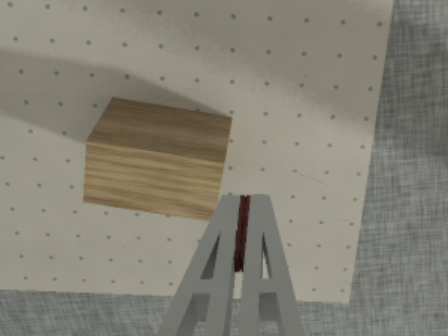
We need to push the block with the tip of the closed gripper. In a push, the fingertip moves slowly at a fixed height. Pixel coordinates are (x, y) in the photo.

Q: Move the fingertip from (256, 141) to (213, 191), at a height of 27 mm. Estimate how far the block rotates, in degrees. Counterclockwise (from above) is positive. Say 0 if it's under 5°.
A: -19
